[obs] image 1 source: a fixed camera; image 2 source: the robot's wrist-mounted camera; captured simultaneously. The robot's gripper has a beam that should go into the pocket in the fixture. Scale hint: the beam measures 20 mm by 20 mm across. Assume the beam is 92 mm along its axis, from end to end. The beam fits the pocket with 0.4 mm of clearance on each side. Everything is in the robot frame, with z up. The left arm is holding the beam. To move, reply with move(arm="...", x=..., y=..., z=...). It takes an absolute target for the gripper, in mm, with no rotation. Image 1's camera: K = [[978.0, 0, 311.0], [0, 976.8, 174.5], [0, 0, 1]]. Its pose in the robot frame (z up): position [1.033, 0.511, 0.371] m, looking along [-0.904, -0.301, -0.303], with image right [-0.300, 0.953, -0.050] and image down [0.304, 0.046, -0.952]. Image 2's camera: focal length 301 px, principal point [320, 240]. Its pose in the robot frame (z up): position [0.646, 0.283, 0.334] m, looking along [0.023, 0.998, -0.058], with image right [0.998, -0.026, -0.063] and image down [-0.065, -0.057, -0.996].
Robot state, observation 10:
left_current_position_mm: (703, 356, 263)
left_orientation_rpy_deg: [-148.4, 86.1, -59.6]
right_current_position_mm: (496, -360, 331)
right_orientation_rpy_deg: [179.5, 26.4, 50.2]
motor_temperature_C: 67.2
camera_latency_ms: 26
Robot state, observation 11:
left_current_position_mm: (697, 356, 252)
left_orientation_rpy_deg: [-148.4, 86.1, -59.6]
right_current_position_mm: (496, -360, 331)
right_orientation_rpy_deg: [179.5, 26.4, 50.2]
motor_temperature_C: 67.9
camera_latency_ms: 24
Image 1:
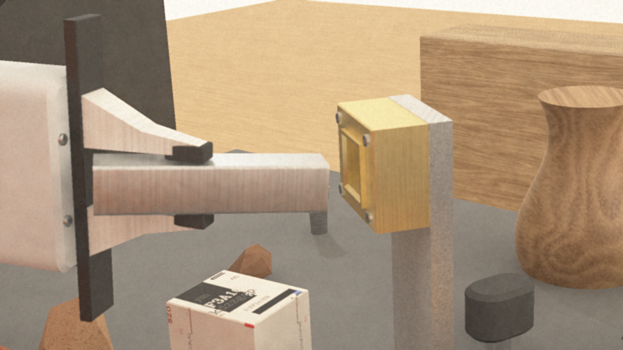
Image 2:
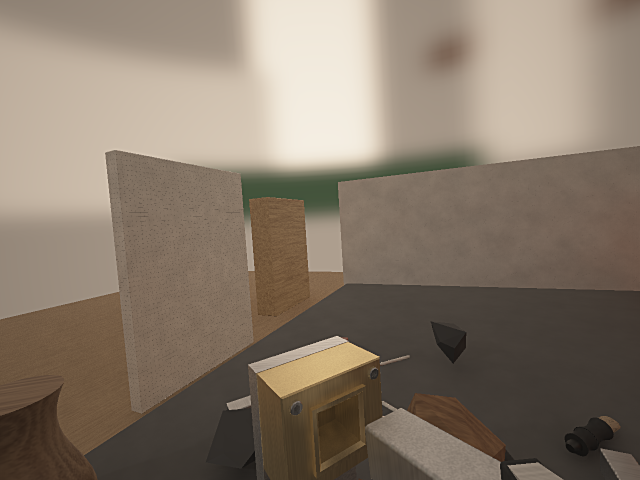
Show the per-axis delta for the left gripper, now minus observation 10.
(-6, 0, -11)
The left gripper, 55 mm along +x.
move(arm="left", x=752, y=356, z=252)
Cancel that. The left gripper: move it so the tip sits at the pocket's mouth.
move(arm="left", x=680, y=363, z=253)
